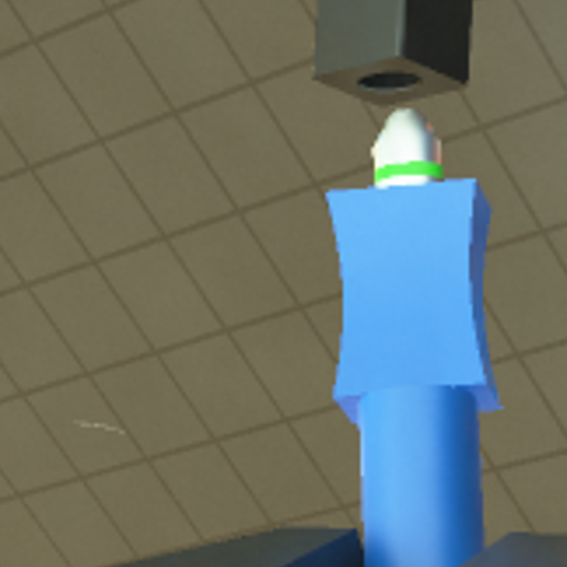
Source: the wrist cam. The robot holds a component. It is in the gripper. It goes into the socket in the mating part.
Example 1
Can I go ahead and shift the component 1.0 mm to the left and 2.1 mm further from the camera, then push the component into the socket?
Not yet. Swing the component's rear end 5.6° to the left and 7.2° further from the camera, pivoting on its tip. Roll it 32.6° anticlockwise, as seen from its rear end. Then make that move, and push it straight in.

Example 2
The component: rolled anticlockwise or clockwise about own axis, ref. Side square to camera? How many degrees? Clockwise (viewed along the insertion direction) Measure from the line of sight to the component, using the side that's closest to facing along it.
Anticlockwise, 11.9°

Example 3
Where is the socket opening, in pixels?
[389, 82]

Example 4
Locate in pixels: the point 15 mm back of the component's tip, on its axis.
[416, 351]

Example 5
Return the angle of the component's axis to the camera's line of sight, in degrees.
64.1°

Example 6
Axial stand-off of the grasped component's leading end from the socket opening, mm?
2.6 mm

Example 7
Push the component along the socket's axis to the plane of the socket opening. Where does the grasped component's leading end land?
[408, 72]

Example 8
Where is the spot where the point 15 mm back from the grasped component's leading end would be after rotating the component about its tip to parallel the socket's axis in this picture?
[389, 360]
